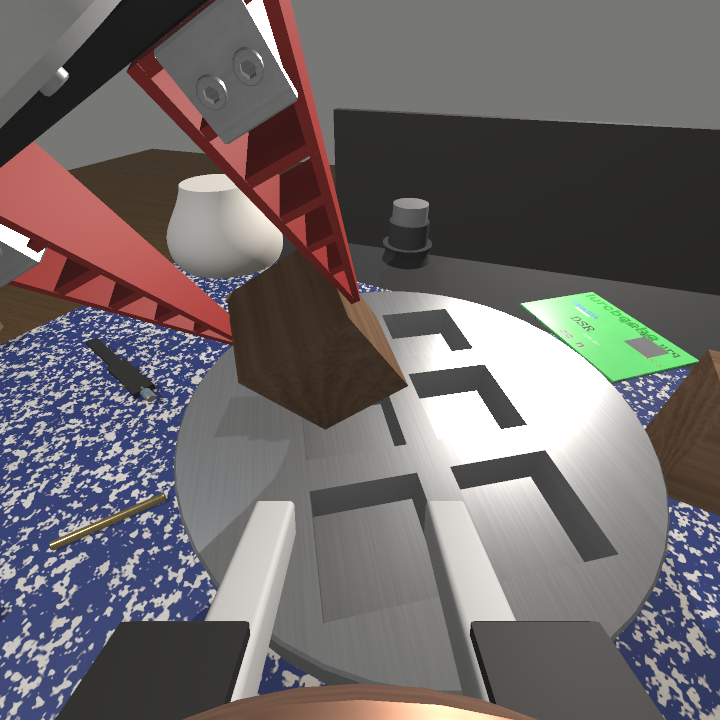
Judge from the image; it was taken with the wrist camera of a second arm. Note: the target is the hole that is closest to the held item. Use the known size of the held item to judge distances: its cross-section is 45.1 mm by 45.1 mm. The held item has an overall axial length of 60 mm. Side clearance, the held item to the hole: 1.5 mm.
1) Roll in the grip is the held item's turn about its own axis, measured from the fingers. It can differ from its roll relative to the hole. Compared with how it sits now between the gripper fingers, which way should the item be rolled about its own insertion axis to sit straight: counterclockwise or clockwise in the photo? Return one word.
clockwise

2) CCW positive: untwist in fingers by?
-12°

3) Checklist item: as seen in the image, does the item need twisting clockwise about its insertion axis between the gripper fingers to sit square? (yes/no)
Yes

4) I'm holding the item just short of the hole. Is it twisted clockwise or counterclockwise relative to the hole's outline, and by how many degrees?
Counterclockwise, 3 degrees.

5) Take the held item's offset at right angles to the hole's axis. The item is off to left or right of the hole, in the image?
Right

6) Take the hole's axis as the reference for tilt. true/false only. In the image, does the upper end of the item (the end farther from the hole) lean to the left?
true

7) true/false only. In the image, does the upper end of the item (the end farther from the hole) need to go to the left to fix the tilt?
false

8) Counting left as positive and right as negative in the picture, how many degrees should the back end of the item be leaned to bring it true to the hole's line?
-26°

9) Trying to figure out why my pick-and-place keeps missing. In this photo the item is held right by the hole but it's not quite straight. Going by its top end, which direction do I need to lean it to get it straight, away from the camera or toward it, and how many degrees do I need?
Away from the camera, 22°

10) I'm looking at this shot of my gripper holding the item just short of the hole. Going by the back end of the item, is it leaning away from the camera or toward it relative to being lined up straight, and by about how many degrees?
Toward the camera, 22°

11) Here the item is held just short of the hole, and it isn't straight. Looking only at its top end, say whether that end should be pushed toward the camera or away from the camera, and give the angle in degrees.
Away from the camera, 22°

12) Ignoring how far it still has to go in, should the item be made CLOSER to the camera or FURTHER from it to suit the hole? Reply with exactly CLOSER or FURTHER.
CLOSER

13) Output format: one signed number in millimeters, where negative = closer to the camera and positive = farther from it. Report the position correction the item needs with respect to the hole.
-10

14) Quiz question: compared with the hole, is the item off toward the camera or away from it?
Away from it
